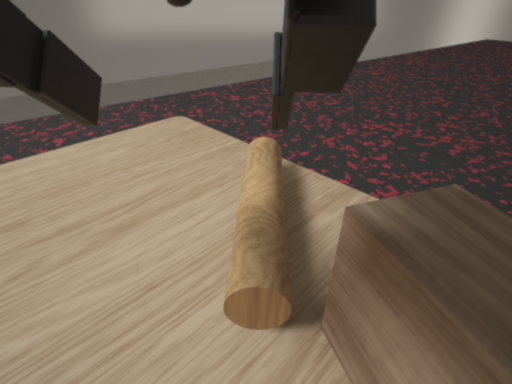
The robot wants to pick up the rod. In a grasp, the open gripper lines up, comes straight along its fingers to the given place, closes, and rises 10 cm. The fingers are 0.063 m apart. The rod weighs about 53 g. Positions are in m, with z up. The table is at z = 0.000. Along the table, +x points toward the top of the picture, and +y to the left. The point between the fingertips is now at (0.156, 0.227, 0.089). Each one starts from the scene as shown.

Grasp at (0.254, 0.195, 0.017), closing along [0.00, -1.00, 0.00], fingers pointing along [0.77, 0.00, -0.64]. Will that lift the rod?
Yes

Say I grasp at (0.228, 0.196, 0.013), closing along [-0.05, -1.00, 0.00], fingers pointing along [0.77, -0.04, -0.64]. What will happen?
It's held firmly, and lifts cleanly.

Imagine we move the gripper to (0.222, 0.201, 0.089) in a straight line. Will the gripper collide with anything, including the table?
No

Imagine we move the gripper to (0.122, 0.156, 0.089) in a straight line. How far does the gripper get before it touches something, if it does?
All the way
